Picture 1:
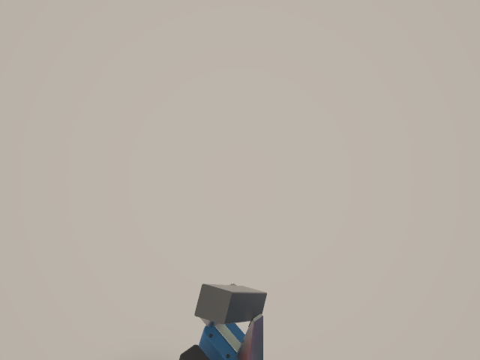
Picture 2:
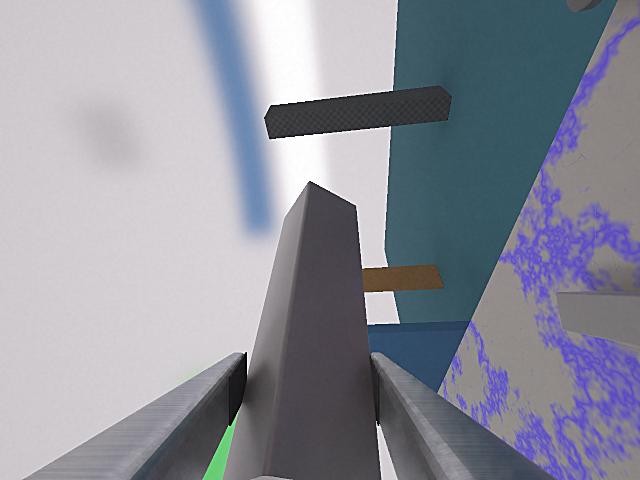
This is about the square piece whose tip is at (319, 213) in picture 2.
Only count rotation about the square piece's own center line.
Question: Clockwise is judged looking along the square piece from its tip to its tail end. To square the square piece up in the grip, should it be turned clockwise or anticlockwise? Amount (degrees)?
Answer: Clockwise, 31 deg
